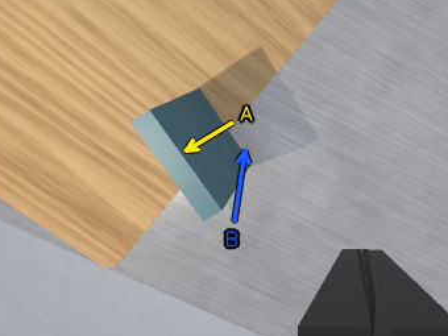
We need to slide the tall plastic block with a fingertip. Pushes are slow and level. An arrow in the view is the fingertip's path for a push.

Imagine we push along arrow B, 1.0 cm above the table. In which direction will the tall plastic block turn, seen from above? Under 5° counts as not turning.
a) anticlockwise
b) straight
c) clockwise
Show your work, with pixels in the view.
The push goes from [234, 220] to [244, 151].
In the view, it goes mostly up.
The center of mass is at [201, 146]. Projected to the push's height, it's at [214, 134].
The push's line passes right of the center of mass.
Pushing up, right of the center of mass, turns it counterclockwise.
Answer: a
